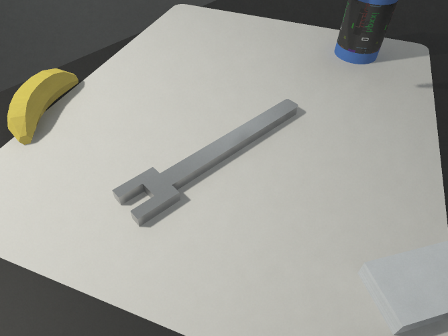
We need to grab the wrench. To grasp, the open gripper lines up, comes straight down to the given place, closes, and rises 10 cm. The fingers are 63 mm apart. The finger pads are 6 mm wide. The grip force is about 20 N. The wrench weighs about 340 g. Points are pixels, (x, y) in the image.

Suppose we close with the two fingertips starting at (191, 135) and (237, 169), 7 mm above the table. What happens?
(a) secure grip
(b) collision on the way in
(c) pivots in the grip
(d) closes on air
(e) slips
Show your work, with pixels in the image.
Way in: clear.
The fingers overlap it by 3 mm from their tips.
Width at the pads: 17 mm
Once gripped, the pads press on it head-on.
Weight: about 340 g
Center of mass: (214, 153), 1 mm horizontally from the middle of where it's gripped
The pads can hold that.
Answer: a
